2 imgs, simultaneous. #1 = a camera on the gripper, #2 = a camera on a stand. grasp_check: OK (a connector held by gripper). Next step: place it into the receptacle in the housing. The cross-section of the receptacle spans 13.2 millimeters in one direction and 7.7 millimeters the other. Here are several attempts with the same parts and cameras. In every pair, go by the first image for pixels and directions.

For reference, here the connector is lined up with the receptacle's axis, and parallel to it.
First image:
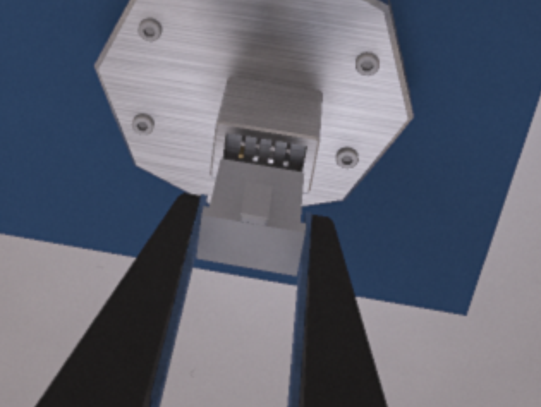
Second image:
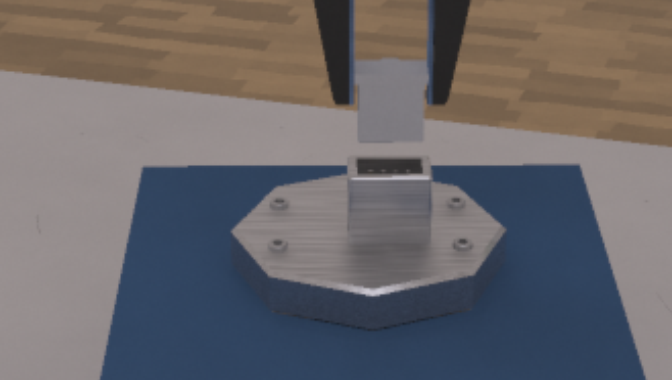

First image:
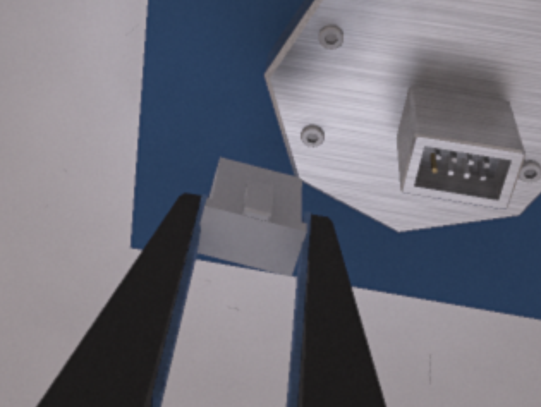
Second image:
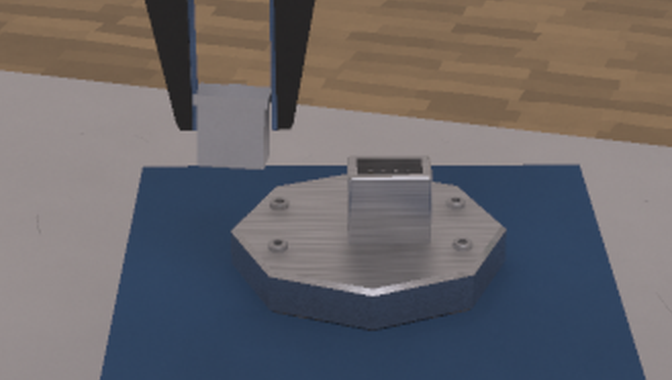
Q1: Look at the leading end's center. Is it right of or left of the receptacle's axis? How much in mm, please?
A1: left, 31.6 mm
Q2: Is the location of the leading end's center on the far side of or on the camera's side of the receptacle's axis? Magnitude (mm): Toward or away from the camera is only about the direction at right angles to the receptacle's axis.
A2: far side, 0.3 mm
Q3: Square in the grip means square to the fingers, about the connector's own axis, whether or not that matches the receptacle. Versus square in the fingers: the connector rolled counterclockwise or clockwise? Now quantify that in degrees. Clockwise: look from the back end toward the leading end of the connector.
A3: clockwise, 7 degrees
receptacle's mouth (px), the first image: (461, 173)
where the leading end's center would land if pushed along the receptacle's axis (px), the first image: (257, 172)

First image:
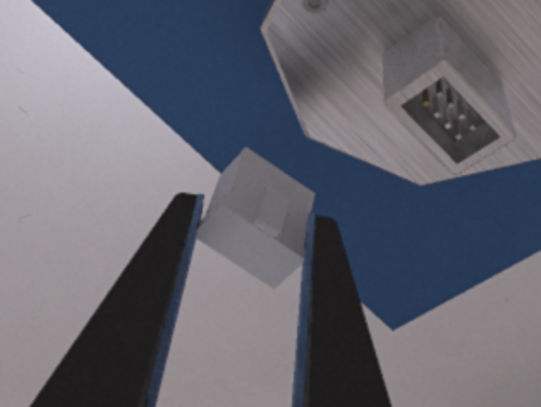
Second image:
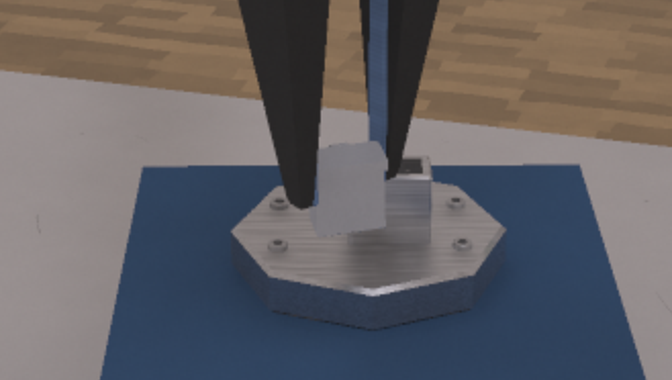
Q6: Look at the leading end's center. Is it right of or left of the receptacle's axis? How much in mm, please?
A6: left, 26.9 mm
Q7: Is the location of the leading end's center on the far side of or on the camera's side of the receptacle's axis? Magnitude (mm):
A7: far side, 11.6 mm
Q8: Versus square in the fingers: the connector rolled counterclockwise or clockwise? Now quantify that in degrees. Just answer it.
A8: clockwise, 27 degrees
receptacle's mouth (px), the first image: (450, 121)
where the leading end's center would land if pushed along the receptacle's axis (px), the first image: (267, 179)
